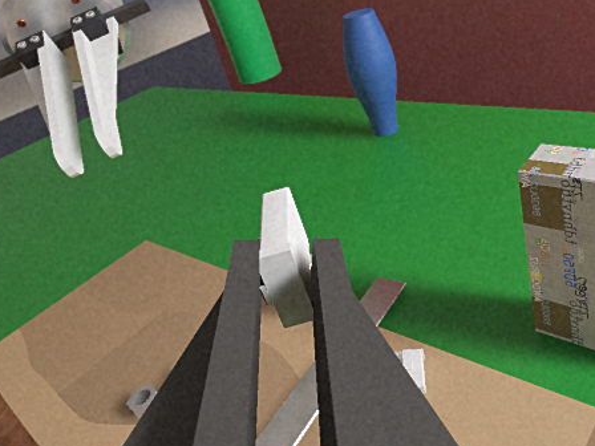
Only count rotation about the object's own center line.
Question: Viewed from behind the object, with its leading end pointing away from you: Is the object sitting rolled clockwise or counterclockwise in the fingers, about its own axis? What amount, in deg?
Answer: Counterclockwise, 17.9°
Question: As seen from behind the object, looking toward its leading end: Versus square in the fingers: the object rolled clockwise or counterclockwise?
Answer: Counterclockwise
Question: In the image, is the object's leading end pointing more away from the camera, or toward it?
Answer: Away
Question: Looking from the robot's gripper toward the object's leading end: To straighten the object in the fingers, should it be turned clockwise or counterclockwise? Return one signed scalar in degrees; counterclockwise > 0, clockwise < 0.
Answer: -17.9
